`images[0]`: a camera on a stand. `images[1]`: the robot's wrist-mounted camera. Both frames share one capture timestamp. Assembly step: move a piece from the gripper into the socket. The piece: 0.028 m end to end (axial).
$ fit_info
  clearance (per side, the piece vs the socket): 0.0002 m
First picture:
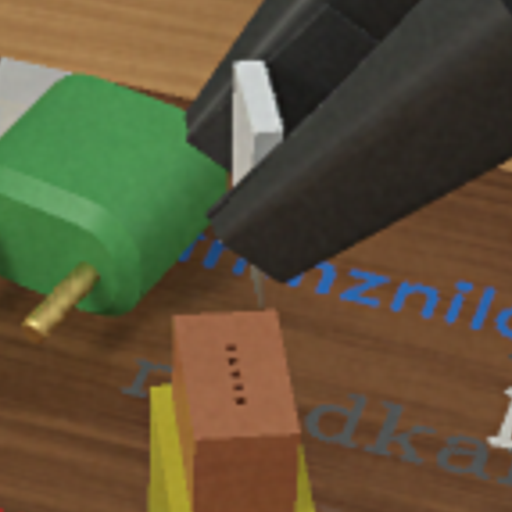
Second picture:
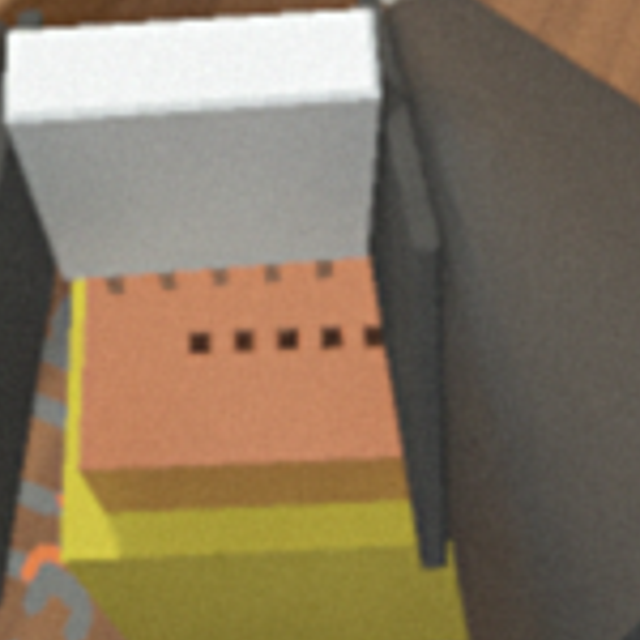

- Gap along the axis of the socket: 18 mm
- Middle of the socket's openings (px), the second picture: [288, 339]
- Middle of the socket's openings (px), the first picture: [236, 373]
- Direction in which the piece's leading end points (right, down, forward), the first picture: [-0.03, 0.65, 0.76]
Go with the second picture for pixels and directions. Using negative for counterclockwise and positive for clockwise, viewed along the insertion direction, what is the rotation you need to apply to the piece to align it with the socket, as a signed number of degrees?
+3°
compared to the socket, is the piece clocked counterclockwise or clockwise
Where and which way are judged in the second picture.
counterclockwise
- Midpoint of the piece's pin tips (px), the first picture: [254, 279]
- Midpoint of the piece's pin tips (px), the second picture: [221, 278]
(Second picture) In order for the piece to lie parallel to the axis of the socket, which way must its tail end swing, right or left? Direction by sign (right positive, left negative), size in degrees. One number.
-1
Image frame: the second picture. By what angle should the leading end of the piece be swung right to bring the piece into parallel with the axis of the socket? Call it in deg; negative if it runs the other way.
1
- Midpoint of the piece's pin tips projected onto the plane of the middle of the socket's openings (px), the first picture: [249, 388]
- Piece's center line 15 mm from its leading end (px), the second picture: [207, 176]
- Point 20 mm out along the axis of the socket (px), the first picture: [241, 252]
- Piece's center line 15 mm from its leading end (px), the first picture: [256, 181]
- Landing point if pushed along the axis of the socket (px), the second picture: [237, 365]
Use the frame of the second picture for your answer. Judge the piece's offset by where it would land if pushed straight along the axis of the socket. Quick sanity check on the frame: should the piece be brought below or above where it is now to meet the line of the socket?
Above
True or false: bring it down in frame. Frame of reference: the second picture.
False
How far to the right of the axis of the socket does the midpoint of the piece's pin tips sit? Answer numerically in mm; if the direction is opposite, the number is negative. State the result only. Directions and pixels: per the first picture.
2
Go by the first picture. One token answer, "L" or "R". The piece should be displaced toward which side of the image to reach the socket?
L
